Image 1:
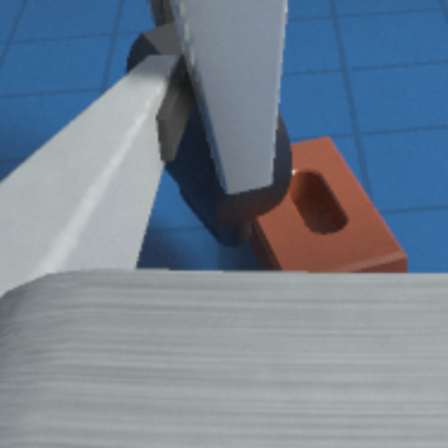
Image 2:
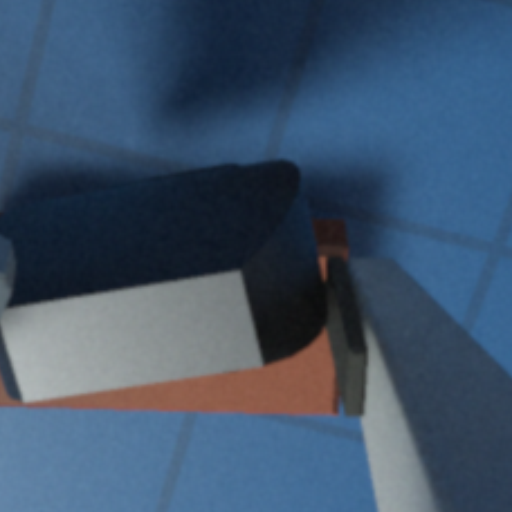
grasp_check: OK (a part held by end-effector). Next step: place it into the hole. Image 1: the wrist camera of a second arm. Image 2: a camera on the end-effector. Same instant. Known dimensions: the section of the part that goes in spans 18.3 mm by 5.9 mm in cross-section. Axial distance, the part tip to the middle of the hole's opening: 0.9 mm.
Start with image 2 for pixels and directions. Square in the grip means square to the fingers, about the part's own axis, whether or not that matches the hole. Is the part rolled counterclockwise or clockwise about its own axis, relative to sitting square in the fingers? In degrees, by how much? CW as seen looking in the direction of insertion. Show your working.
Across its tip, its midline runs from [95, 213] to [258, 184]
Square in the fingers, that would run from [92, 194] to [260, 203]
So it's rolled about 14° counterclockwise
Final answer: counterclockwise, 14°
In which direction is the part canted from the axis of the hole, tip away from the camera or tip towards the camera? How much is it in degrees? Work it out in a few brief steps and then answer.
If it were straight, the part would be seen about 22° from end-on
It's seen about 23° from end-on
Its tail end leans 23 - 22 = 1° away from the camera, so its tip points towards the camera
Final answer: towards, 1°
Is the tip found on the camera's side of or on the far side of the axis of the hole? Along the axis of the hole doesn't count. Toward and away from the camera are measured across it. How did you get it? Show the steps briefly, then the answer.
Image 2: tip at [176, 198], hole at [166, 340]
Image 1: tip at [214, 214], hole at [313, 199]
Let g be the gap along the axis, d the offset away from image 2's camera, and s the offset to the right in image 2
s ≈ -0.4 mm
In image 2 it looks -14.4 mm out along the axis: 0.46 g + 0.89 d = -14.4
In image 1 it looks -1.4 mm out along the axis: 0.81 g + 0.11 d + 0.57 s = -1.4
Solving: g = 0.8 mm, d = -16.6 mm
Final answer: camera's side
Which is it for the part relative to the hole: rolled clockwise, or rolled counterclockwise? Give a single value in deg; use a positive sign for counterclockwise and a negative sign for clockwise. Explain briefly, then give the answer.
Across its tip, its midline runs from [95, 213] to [258, 184]
Matched to the hole, that would run from [92, 194] to [260, 203]
So it's rolled about 14° counterclockwise
Final answer: 14
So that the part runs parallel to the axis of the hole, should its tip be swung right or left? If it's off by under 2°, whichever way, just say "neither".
left
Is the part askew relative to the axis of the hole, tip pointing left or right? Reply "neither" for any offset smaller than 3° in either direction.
right
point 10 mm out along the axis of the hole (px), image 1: [310, 149]
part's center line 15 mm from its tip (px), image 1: [207, 142]
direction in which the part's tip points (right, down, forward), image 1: [-0.02, 0.83, 0.56]
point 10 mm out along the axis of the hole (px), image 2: [162, 386]
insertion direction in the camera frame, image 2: [0.05, -0.42, 0.90]
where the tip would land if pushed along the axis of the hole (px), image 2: [176, 195]
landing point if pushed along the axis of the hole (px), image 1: [215, 219]
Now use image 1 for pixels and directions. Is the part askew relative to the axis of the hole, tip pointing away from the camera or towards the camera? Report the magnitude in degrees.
away, 5°
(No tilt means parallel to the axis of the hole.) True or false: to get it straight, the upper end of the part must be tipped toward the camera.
False
